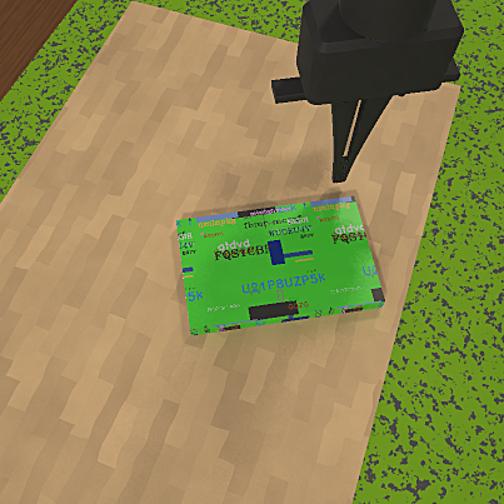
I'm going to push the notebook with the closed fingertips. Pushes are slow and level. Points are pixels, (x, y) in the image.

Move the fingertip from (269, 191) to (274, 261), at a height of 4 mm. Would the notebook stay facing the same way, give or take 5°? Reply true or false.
true
